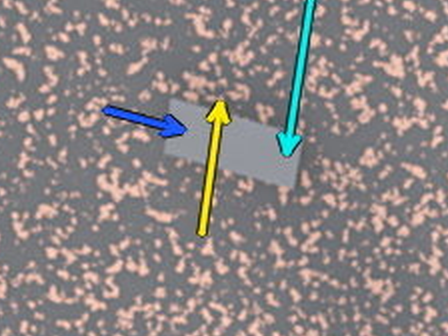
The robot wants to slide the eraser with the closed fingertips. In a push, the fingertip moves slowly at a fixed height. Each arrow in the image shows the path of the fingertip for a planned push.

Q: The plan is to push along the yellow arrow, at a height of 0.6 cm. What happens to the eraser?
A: It slides, and turns clockwise by about 55° (seen from above).

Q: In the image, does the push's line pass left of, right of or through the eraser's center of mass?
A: Left of it

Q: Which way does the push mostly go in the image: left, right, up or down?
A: up

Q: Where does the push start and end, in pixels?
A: From [201, 233] to [220, 104]
